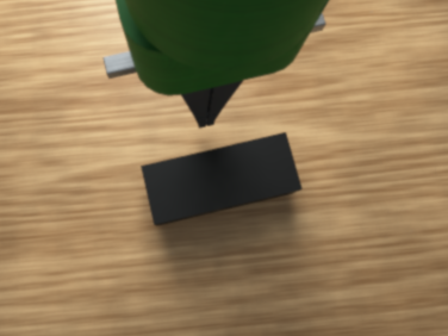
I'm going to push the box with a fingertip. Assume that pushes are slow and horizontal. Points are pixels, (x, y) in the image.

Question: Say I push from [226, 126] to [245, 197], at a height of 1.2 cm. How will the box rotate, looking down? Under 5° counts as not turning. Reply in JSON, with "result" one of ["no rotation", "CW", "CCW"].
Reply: {"result": "CW"}
